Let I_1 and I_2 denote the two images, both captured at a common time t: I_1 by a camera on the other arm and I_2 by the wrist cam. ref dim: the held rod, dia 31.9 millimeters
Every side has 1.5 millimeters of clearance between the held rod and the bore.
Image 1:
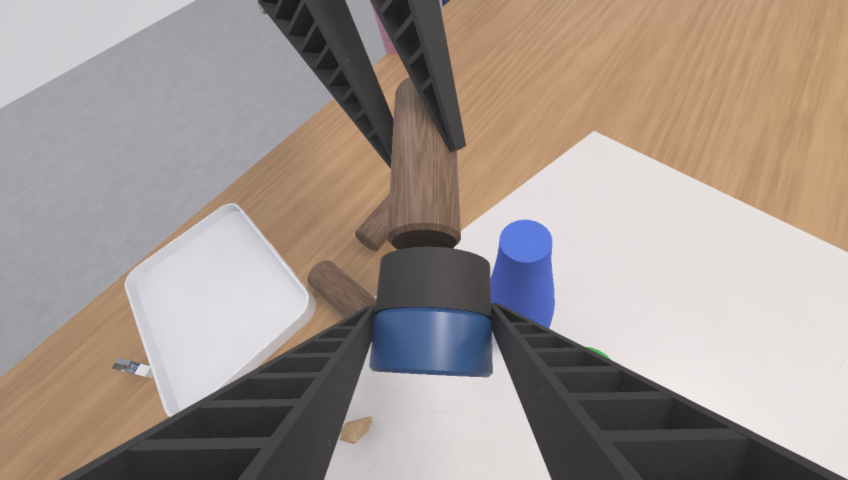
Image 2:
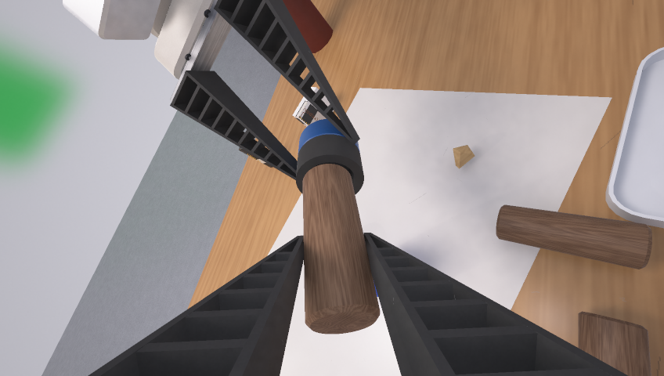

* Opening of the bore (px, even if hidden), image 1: (435,265)
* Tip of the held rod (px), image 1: (424,243)
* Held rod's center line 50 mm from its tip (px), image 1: (424,150)
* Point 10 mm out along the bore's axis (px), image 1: (435,244)
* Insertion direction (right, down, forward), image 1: [-0.05, 0.92, -0.38]
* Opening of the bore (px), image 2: (330,181)
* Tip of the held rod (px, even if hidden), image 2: (327,180)
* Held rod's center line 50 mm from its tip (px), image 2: (334,247)
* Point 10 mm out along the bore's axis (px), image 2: (330,191)
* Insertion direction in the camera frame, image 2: [-0.04, -0.72, 0.69]
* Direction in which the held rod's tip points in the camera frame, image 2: [-0.10, -0.71, 0.70]
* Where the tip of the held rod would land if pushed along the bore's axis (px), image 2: (326,172)
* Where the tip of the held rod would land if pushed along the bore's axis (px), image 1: (423,260)
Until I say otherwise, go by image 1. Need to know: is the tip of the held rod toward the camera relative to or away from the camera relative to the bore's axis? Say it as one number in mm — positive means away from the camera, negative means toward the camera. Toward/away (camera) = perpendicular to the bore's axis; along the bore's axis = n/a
-7
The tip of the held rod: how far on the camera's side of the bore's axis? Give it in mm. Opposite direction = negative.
7
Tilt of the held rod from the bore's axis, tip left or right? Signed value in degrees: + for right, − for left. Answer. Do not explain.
3
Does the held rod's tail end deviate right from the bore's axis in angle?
No
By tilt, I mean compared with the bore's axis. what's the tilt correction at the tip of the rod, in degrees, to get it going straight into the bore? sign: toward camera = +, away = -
-2°
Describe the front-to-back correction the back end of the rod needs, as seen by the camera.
Leaning toward the camera
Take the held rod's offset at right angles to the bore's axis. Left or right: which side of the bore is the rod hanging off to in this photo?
left
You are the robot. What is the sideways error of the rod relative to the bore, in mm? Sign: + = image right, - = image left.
-5 mm
